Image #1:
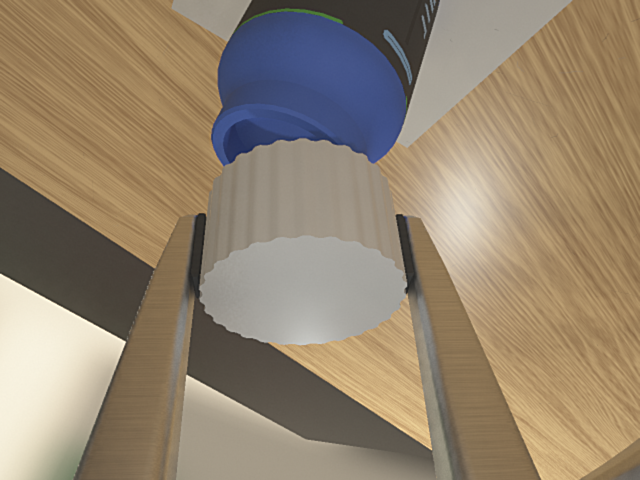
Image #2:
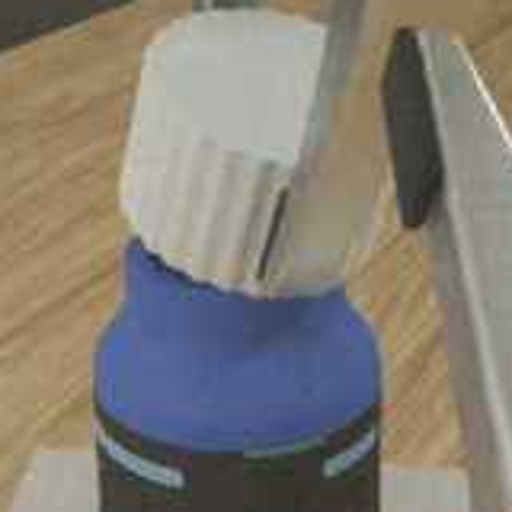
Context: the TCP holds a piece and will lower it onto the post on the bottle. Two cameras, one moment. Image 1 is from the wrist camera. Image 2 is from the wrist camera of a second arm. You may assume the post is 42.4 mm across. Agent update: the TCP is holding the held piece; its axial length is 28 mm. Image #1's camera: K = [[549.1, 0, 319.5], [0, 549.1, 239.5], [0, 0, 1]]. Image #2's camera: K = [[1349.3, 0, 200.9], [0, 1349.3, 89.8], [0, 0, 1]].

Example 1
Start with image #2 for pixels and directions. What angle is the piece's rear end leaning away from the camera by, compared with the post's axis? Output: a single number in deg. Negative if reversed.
-16
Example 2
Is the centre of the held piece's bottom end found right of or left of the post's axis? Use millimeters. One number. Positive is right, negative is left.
2.5
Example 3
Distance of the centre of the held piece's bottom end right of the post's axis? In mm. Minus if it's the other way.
2.5
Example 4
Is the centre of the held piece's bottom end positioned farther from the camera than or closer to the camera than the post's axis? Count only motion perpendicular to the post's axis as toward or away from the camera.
closer
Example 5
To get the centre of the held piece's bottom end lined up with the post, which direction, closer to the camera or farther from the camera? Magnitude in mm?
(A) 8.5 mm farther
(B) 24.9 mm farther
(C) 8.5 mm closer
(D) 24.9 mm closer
A
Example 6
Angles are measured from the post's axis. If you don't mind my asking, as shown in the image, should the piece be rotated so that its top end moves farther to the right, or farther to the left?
Its top end should move 13° farther to the left.
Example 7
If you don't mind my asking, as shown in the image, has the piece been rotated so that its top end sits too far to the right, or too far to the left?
Its top end sits 13° too far to the right.
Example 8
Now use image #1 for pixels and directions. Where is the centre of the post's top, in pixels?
[283, 164]
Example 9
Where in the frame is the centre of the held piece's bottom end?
[300, 206]
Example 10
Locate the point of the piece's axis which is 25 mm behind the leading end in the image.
[303, 288]
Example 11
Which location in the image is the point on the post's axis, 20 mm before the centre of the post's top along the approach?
[257, 223]
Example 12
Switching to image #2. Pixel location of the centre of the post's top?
[234, 247]
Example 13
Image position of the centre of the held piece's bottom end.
[247, 207]
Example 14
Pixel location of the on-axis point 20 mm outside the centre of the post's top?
[232, 148]
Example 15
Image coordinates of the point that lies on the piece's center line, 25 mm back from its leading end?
[277, 95]
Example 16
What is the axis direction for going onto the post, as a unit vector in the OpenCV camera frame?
[0.02, 0.95, 0.30]
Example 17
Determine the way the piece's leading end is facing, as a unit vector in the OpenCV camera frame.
[-0.19, 0.82, 0.55]
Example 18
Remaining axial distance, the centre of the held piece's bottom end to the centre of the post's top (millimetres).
11.6 mm
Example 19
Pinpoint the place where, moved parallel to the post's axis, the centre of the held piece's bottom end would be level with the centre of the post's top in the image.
[248, 265]
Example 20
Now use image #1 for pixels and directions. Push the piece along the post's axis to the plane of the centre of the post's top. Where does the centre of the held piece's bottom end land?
[314, 172]
